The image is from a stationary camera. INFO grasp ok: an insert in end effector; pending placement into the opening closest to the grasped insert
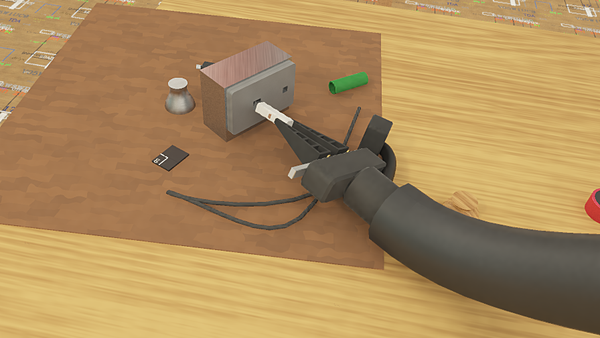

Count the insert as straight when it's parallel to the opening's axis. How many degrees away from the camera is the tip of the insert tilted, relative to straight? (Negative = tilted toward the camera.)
-3.8°
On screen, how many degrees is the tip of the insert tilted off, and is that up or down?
3.6°, down
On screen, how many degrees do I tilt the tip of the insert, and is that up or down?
3.6°, up
